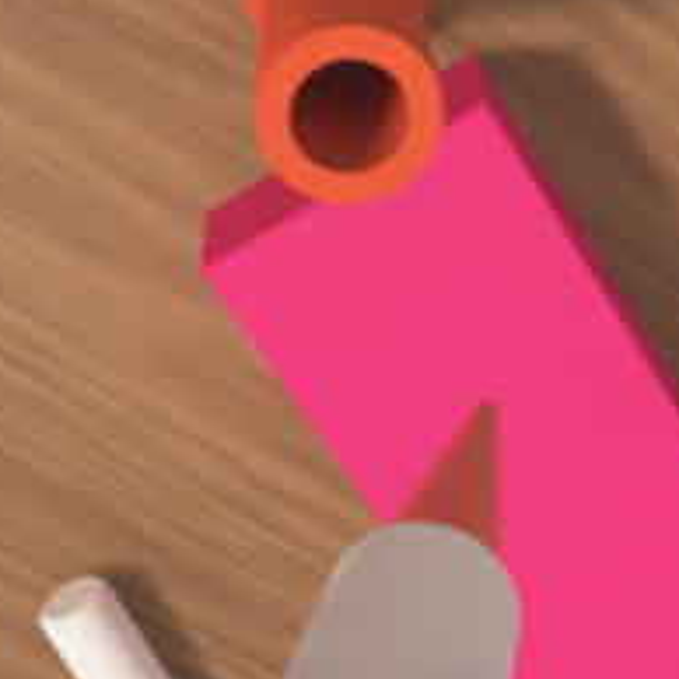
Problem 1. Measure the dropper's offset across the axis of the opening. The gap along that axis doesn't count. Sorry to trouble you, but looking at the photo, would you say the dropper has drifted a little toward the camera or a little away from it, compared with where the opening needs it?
away

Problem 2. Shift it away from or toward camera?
Toward

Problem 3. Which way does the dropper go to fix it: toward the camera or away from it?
Toward the camera, 12.7 mm.

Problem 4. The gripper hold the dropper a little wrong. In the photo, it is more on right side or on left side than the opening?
Right side

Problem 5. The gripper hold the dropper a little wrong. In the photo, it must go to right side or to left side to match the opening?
Left side

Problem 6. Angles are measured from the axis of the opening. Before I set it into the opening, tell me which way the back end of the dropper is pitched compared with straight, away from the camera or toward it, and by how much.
Toward the camera by 15°

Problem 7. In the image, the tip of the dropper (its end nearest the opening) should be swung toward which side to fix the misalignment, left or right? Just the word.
left
